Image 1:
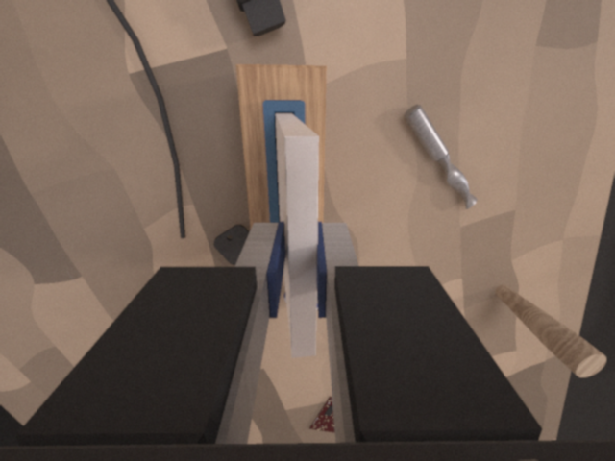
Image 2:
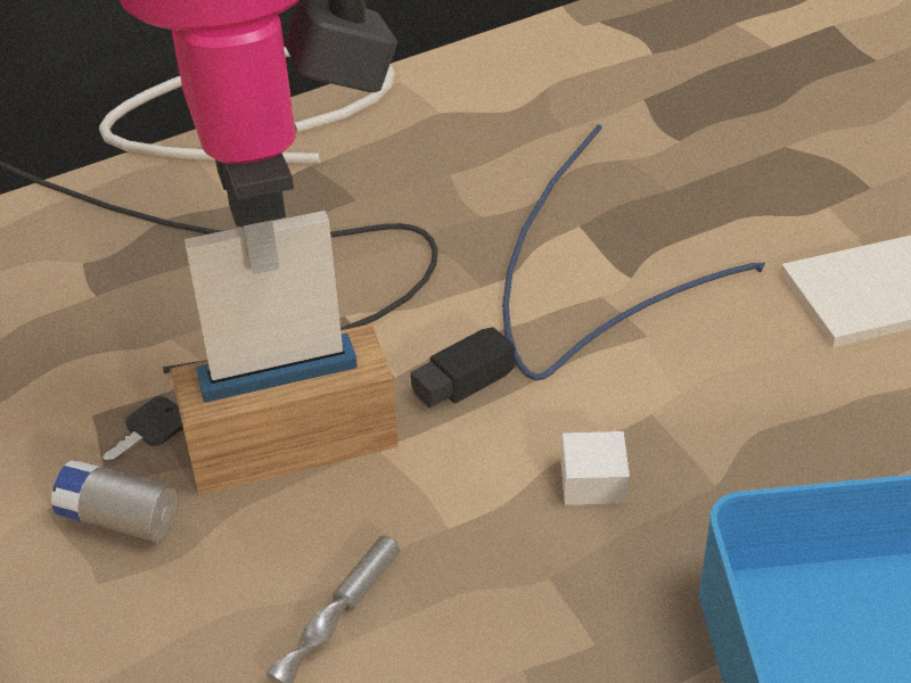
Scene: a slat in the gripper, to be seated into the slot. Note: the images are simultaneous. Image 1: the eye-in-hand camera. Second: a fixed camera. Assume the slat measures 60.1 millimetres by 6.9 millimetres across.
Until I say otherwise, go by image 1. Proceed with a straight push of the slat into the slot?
Yes. It's lined up and straight, so guide it straight in.
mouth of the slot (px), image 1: (286, 182)
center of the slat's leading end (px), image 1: (285, 182)
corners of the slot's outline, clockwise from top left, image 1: (275, 112), (293, 112), (296, 240), (280, 241)
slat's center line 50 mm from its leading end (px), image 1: (294, 223)
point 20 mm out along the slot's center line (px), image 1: (289, 195)
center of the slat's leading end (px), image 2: (276, 361)
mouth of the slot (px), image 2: (276, 362)
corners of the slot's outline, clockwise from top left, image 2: (208, 371), (339, 341), (344, 353), (211, 383)
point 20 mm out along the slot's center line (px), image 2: (271, 329)
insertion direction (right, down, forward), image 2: [0.03, 0.73, 0.68]
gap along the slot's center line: 0 mm
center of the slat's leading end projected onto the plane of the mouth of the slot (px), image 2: (276, 361)
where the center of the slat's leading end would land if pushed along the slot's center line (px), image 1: (285, 182)
